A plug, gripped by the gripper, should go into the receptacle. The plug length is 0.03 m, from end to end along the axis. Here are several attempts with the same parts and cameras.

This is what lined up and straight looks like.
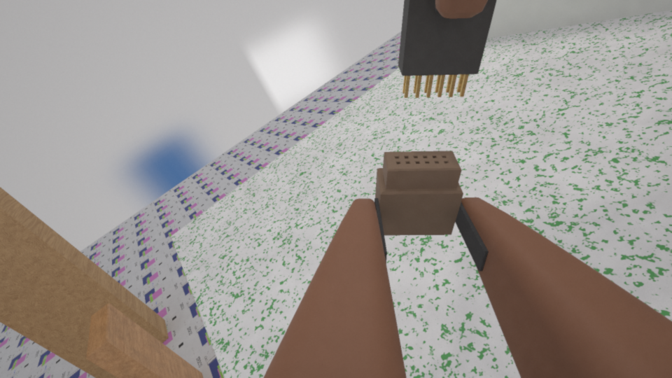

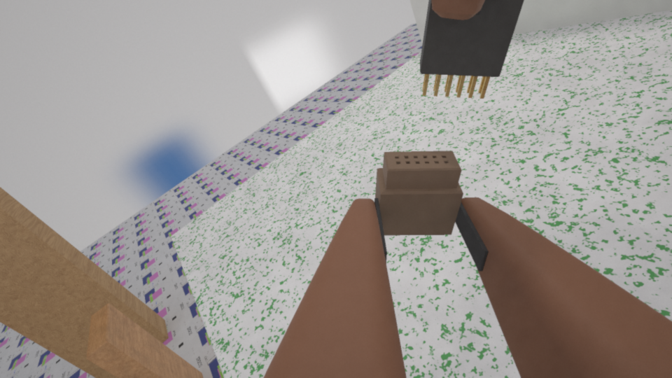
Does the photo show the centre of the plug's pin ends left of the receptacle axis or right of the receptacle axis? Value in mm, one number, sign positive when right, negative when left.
+4.3
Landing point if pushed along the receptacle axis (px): (438, 159)

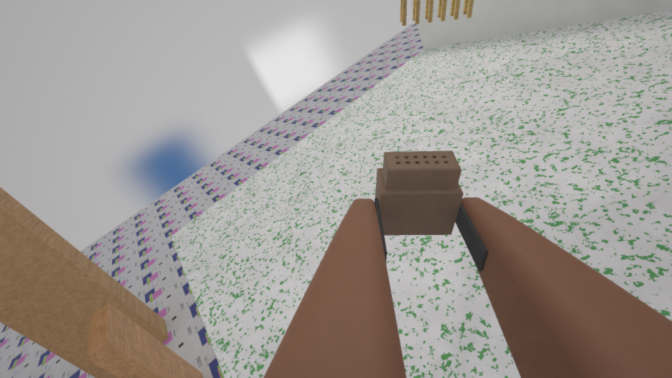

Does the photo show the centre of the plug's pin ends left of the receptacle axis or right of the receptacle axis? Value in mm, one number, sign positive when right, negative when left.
-2.0
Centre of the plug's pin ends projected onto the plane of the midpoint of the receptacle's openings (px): (413, 158)

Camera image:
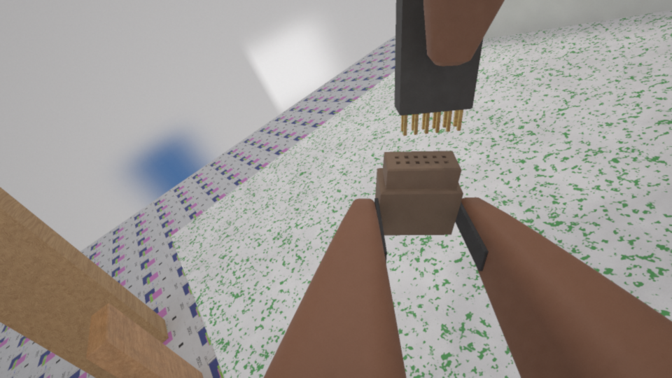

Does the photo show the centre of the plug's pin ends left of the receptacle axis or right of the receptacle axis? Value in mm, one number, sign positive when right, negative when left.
+0.9

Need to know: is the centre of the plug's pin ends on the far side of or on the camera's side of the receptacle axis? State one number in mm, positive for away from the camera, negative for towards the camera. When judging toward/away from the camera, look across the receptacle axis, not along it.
-3.3
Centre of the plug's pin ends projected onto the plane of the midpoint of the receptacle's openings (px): (423, 166)

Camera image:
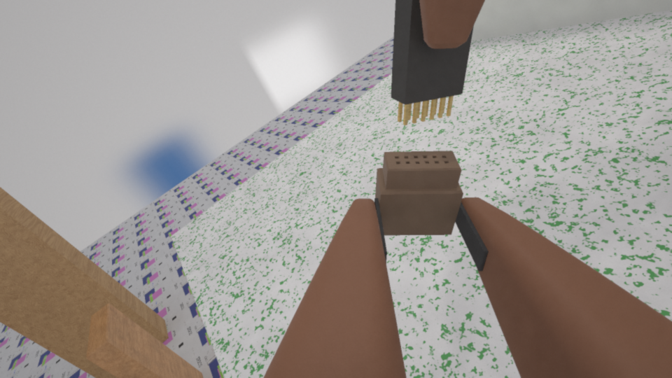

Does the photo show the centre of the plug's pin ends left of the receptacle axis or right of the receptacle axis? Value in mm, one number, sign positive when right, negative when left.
-1.0

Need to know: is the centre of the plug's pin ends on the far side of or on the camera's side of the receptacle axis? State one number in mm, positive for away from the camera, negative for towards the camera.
+1.3
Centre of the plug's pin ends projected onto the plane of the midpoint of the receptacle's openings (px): (418, 156)

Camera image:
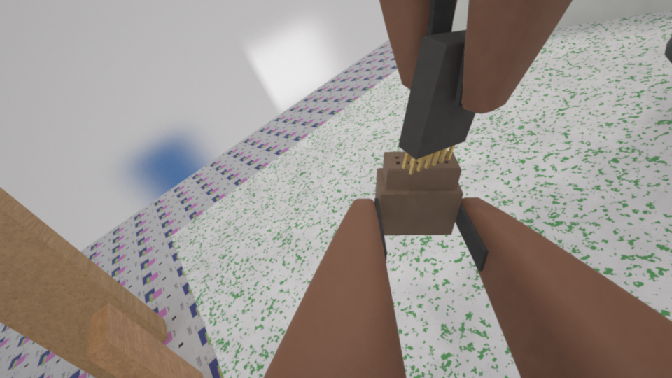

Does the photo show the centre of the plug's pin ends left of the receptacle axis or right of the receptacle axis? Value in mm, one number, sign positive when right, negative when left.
+1.4

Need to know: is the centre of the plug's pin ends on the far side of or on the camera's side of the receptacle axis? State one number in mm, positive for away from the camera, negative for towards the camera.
-5.3
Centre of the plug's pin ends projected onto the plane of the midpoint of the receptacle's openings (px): (425, 171)

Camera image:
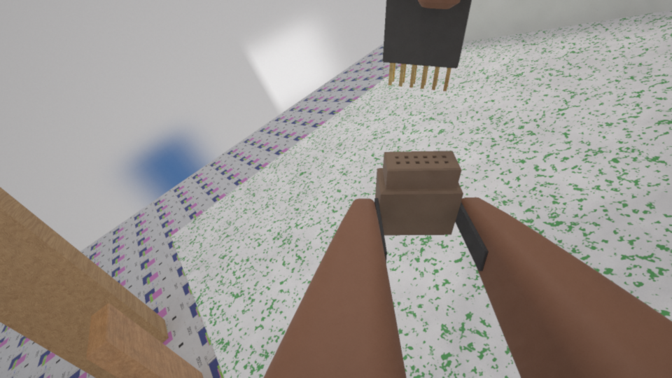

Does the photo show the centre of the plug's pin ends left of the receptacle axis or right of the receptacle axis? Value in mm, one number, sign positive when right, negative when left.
-3.6

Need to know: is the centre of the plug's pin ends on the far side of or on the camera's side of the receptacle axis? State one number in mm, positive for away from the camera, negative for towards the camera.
+1.5
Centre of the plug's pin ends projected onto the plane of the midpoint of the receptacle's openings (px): (408, 154)

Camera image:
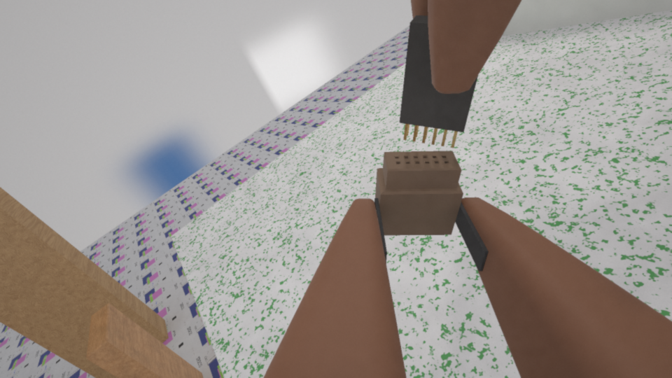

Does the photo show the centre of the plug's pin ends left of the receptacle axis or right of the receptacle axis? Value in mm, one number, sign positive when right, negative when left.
+1.1

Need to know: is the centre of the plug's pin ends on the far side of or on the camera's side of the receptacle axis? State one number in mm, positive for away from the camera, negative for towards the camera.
+5.3
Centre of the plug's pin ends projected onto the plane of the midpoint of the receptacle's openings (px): (427, 149)
